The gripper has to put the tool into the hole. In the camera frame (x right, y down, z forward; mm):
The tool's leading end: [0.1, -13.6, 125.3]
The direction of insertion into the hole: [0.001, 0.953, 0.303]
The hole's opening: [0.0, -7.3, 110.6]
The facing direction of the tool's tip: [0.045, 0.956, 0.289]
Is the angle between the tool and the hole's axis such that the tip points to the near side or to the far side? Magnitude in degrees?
near side, 1°
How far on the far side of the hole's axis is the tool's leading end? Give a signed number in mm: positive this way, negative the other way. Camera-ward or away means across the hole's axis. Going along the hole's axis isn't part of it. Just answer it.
16.0
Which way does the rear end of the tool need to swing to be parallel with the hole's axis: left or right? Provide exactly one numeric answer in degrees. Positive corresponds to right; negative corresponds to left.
2
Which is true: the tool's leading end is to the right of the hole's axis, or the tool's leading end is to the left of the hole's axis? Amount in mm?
right, 0.2 mm
